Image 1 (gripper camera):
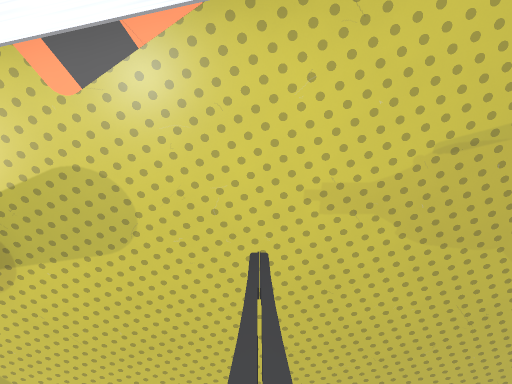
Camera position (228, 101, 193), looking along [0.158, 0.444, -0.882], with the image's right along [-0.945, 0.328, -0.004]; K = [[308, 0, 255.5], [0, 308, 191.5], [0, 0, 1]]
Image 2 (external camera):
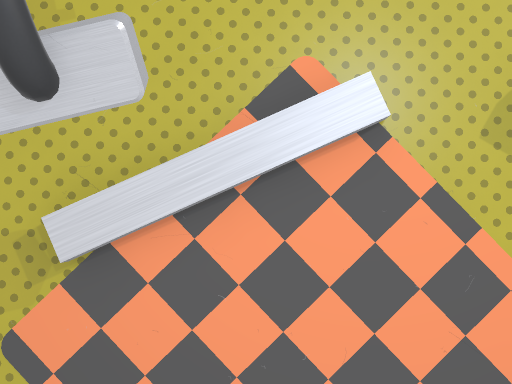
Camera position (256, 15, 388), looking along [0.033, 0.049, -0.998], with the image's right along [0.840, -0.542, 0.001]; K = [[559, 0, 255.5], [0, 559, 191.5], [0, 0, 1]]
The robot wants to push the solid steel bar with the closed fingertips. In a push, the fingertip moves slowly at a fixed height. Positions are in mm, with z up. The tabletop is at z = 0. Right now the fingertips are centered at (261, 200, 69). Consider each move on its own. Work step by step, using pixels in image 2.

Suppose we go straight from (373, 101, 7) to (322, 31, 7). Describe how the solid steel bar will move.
Center of mass: (217, 167)
Path: (329, 30) to (323, 155)
Looking along the push, its line passes 71 mm left of the center of mass.
Pushing on the left turns it clockwise.
Answer: It slides, and turns clockwise by about 15° (seen from above).

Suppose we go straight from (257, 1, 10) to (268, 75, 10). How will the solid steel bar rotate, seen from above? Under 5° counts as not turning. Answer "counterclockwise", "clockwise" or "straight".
Center of mass: (217, 167)
Path: (267, 243) to (222, 142)
Looking along the push, its line passes 10 mm right of the center of mass.
Pushing on the right turns it counterclockwise.
Answer: counterclockwise

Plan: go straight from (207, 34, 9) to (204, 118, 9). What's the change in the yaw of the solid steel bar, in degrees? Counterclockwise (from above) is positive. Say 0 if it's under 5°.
Center of mass: (217, 167)
Path: (178, 241) to (108, 140)
Looking along the push, its line passes 50 mm left of the center of mass.
Pushing on the left turns it clockwise.
Answer: -28

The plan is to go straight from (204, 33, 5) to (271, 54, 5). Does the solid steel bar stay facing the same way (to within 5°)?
Center of mass: (217, 167)
Path: (177, 244) to (242, 167)
Looking along the push, its line passes 12 mm right of the center of mass.
The fingertip meets that side 64° from head-on, so it slides along it, and the force ends up near the center of mass.
Answer: Yes
